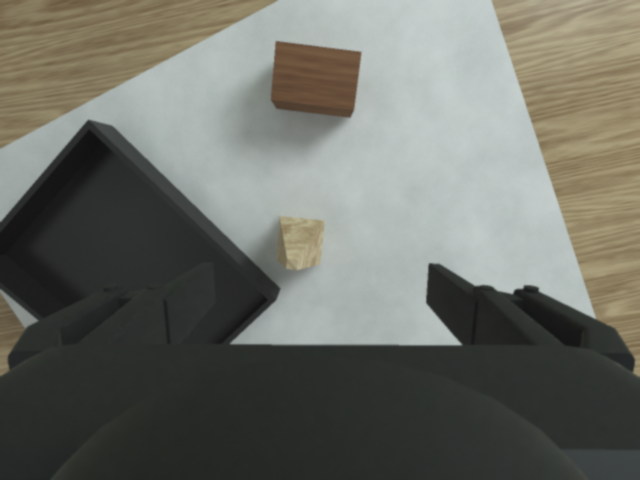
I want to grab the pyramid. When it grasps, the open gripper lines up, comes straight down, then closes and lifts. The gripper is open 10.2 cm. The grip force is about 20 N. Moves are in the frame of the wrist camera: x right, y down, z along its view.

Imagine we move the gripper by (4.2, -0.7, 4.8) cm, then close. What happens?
A finger hits the pyramid on the way in.

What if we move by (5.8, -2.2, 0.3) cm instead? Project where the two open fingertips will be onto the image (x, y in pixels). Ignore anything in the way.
(335, 236) and (544, 236)

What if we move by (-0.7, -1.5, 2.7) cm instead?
(217, 250) and (398, 251)

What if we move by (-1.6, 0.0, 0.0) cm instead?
(180, 282) and (393, 283)

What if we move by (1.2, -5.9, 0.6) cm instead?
(242, 162) and (447, 163)

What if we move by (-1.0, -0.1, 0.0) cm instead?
(193, 281) and (405, 282)

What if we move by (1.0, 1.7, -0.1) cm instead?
(234, 317) and (448, 318)

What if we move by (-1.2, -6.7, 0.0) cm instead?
(190, 144) and (402, 144)
